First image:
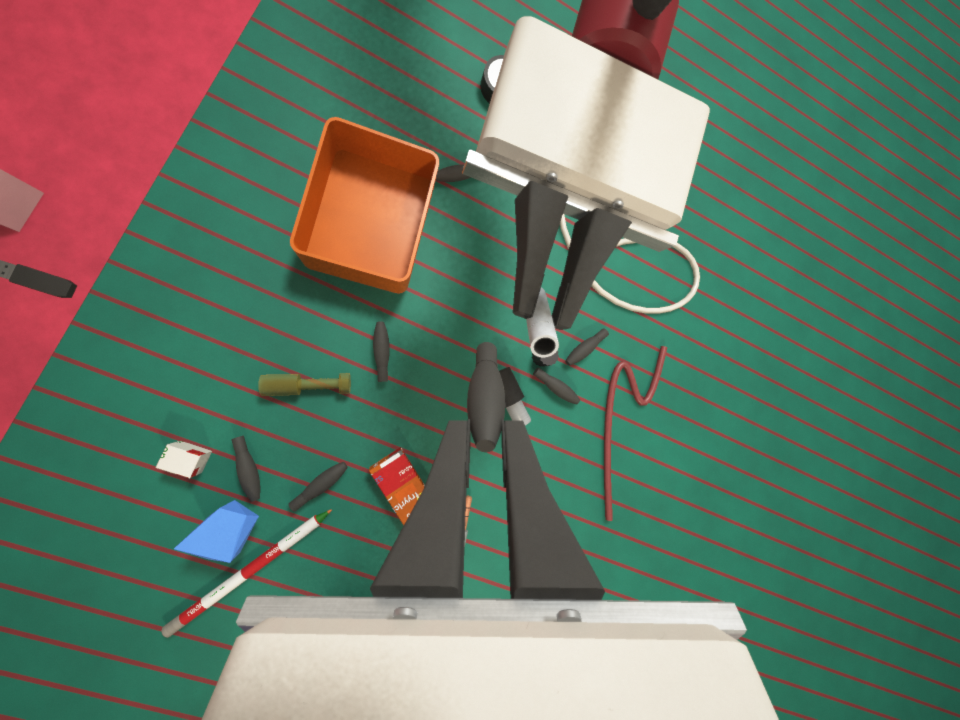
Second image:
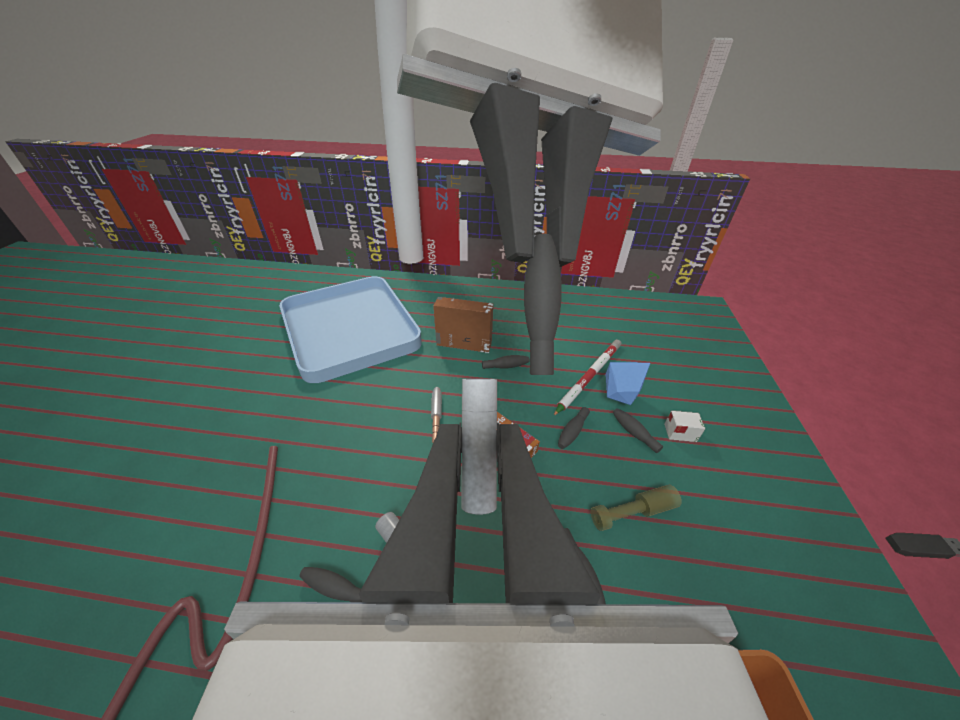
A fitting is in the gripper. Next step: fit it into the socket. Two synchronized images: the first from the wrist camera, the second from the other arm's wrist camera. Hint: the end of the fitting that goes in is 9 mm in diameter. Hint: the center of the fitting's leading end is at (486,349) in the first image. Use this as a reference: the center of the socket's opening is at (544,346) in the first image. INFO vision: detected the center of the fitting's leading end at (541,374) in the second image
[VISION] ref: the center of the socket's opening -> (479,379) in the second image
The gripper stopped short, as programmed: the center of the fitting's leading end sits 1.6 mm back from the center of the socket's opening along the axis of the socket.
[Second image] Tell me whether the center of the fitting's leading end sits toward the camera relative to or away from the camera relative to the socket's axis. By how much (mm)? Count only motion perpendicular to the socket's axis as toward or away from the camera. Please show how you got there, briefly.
The second image: tip at (541,374), socket at (479,379)
The first image: tip at (486,349), socket at (544,346)
Let g be the gap along the axis, d the offset away from the second image's camera, and s the offset to the right in the second image
s ≈ 22.6 mm
In the second image it looks 1.8 mm out along the axis: 1.0 g + 0.02 d = 1.8
In the first image it looks -24.7 mm across the axis (right is positive): -0.65 d - 0.76 s = -24.7
Solving: g = 1.6 mm, d = 11.6 mm
Final answer: 11.6 mm away
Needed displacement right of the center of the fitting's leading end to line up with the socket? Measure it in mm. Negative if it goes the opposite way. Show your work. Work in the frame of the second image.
Tip at (541,374), socket at (479,379)
Gap along the axis ≈ 1.6 mm
Pushed straight in, it lands at (541,379)
Its miss has a component of 61.9 px right
Scale that way ≈ 2.75 px/mm
Offset = 61.9 / 2.75 = 22.5 mm
Final answer: -22.5
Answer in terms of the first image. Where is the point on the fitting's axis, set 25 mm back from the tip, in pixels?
(486,388)
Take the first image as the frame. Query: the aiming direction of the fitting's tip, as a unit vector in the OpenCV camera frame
[0.03, -0.61, 0.79]
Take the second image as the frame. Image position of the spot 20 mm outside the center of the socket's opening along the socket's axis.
(479,323)
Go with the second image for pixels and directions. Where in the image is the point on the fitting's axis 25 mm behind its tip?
(542,309)
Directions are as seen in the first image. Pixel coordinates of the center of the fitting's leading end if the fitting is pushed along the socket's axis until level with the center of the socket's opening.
(486,347)
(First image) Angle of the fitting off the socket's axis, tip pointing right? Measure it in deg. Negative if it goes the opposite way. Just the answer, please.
+1
